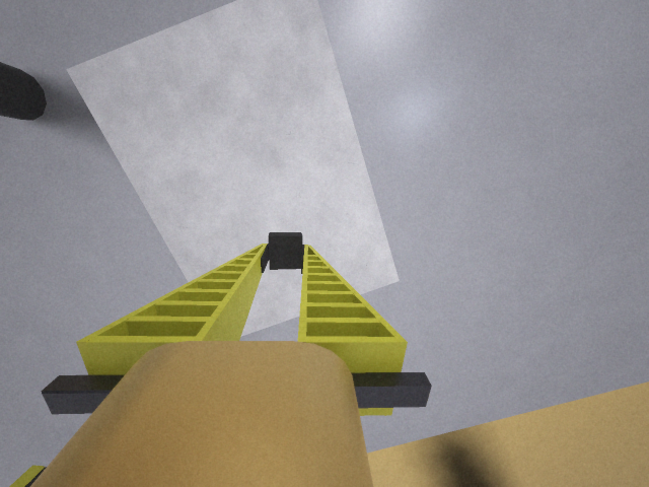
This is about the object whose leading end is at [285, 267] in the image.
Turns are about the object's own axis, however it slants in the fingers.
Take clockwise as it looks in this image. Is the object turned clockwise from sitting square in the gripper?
no
